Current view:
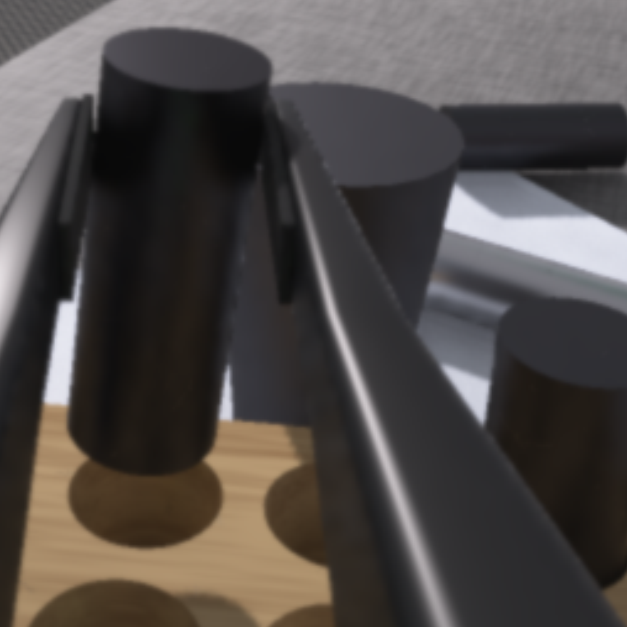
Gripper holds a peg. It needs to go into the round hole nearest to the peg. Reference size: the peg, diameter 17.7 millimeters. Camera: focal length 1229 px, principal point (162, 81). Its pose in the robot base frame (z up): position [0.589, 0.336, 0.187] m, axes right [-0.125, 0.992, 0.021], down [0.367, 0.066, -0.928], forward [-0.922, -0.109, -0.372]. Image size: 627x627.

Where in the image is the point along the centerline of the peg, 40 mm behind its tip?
(180, 113)
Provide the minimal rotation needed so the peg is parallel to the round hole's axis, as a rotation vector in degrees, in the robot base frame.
[5, 1, 0]
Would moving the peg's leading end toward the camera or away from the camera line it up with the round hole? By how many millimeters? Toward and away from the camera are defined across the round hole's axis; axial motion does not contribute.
away, 2 mm
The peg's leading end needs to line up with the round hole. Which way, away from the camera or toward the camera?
away
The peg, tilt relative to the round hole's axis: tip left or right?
left
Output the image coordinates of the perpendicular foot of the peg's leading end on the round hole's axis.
(147, 414)
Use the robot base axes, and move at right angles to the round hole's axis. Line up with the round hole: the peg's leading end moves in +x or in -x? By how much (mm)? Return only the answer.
-x, 2 mm
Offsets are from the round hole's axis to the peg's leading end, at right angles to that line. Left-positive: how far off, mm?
1 mm
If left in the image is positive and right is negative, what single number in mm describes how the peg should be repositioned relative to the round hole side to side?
-1 mm
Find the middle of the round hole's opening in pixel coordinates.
(145, 492)
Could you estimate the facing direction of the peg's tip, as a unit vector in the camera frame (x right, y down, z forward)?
[-0.11, 0.92, 0.37]
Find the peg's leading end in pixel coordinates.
(141, 425)
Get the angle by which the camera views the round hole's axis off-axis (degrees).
50°
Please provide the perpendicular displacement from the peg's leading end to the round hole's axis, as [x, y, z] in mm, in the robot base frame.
[-2.1, 0.3, 0.0]
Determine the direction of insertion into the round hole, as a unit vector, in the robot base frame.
[0.00, 0.00, -1.00]
